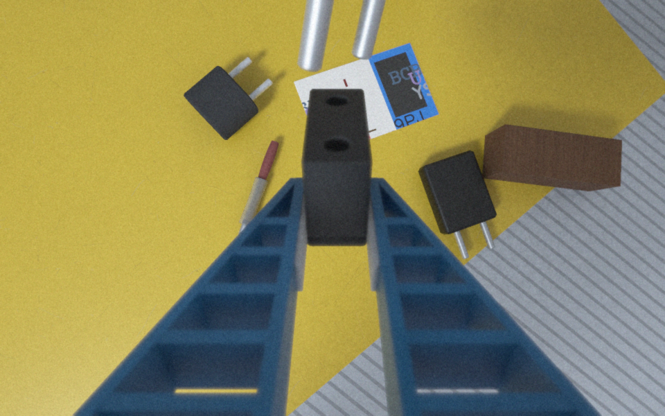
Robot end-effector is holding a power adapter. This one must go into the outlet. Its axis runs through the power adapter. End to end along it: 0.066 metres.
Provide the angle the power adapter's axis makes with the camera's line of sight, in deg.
75.3
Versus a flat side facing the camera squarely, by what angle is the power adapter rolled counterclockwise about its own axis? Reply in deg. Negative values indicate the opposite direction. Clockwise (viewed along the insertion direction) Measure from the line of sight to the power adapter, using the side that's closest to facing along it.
-29.8
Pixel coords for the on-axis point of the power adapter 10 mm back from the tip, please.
(348, 7)
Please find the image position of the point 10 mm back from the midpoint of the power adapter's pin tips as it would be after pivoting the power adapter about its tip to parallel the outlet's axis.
(337, 7)
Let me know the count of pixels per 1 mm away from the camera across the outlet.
2.3
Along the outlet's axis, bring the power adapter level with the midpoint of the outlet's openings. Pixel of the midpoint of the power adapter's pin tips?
(337, 119)
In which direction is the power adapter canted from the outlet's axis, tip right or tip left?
left
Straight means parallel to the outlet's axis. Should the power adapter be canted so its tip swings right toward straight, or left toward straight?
Right
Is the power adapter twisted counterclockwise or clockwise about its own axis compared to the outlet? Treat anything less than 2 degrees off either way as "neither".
clockwise
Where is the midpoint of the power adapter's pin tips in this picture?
(337, 62)
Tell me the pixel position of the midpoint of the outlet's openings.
(336, 120)
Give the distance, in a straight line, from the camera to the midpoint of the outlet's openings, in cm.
8.7 cm
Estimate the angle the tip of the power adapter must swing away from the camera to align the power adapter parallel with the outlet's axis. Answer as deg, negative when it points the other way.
6.0
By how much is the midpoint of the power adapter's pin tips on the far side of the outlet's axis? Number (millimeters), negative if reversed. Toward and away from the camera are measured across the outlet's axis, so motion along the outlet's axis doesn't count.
0.0
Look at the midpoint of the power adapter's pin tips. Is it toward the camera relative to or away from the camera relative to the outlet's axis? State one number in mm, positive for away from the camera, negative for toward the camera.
0.0
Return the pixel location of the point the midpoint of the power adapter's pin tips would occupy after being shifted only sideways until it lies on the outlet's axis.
(336, 62)
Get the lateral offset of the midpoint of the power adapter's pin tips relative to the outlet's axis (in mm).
0.1
